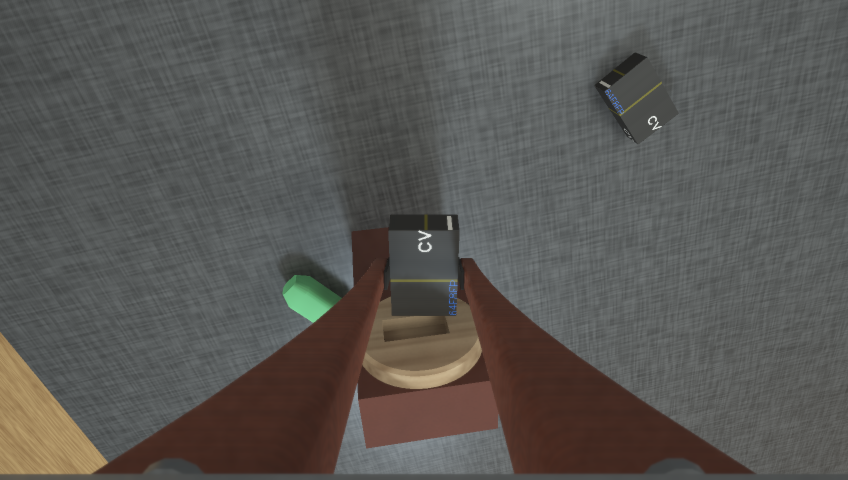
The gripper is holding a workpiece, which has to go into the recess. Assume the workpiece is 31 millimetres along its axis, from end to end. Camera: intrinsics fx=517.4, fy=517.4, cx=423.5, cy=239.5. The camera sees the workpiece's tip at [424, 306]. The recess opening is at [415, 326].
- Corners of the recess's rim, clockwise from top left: [382, 320], [444, 312], [449, 333], [384, 342]
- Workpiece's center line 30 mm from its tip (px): [424, 223]
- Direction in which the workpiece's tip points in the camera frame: [0.00, 0.86, 0.51]
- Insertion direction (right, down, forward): [0.05, 0.86, 0.51]
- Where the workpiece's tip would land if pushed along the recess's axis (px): [425, 321]
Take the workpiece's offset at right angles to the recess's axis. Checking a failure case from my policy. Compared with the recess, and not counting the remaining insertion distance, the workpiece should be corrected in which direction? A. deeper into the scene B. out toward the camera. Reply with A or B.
B
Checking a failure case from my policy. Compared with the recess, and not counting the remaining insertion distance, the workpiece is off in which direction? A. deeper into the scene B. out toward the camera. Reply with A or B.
A
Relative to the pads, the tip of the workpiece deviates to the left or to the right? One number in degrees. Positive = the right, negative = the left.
0
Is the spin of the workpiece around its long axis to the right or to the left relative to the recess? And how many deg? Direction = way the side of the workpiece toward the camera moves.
Left, 8°
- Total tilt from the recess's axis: 3°
